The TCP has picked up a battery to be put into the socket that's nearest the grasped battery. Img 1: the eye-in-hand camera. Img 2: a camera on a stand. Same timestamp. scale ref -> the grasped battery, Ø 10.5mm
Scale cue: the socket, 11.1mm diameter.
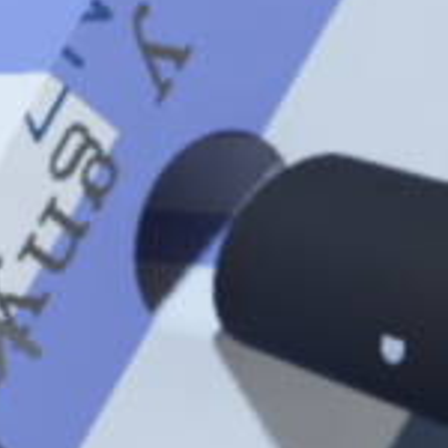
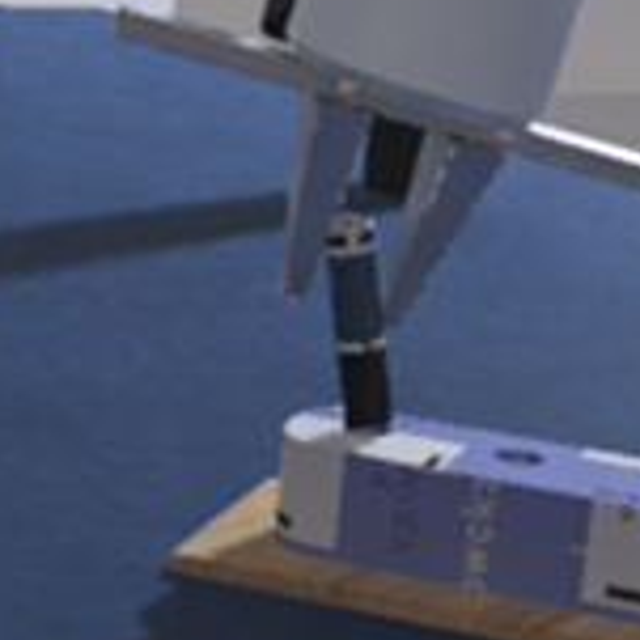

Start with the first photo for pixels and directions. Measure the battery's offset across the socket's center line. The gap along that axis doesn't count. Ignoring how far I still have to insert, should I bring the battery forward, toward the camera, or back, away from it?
I should bring it forward.

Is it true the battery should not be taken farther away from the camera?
Yes

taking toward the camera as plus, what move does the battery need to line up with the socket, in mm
+2.7 mm

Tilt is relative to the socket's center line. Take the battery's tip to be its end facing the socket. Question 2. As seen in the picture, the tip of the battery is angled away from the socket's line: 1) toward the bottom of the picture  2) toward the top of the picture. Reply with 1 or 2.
2
